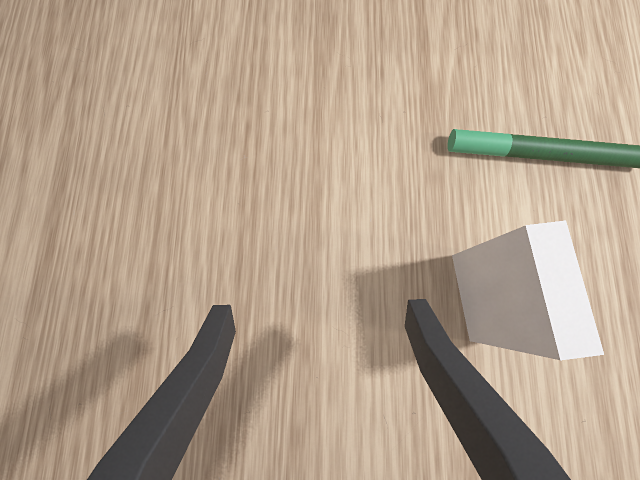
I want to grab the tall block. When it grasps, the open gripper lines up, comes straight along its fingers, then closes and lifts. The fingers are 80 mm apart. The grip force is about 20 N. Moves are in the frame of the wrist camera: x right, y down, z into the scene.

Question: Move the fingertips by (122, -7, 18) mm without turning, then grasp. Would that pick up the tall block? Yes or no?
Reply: Yes

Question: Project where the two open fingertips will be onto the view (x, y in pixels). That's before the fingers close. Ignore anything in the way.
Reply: (478, 296) and (632, 291)

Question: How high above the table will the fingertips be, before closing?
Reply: 59 mm

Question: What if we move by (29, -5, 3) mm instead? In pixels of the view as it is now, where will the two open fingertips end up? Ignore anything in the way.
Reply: (295, 306) and (465, 301)

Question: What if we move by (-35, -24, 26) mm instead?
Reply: (182, 262) and (329, 258)

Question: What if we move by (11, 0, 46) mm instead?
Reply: (272, 300) and (404, 296)

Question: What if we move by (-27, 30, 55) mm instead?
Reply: (214, 345) and (340, 341)

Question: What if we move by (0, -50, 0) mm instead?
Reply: (233, 211) and (406, 206)

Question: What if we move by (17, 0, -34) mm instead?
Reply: (256, 342) and (478, 335)

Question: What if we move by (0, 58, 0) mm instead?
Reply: (233, 444) and (406, 439)
